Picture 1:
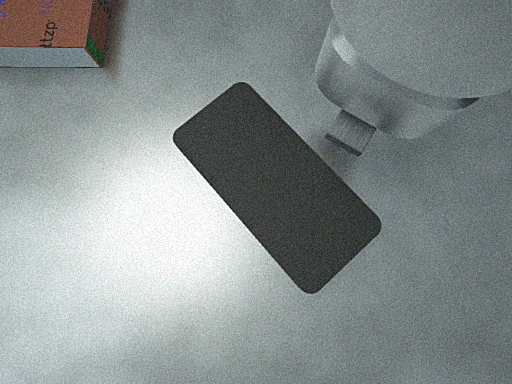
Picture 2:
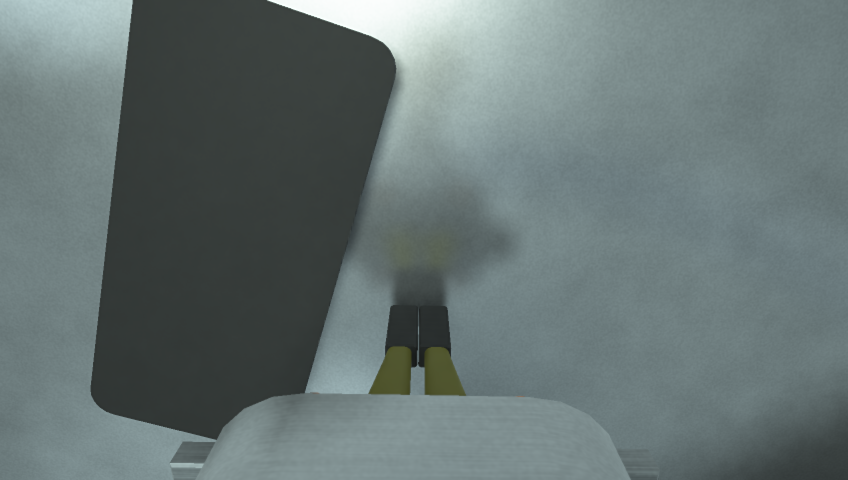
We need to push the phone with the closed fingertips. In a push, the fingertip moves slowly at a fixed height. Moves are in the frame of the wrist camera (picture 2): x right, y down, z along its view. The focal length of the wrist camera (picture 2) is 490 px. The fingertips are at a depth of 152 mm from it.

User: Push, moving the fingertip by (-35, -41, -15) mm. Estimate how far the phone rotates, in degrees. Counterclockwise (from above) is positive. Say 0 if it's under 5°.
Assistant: 23
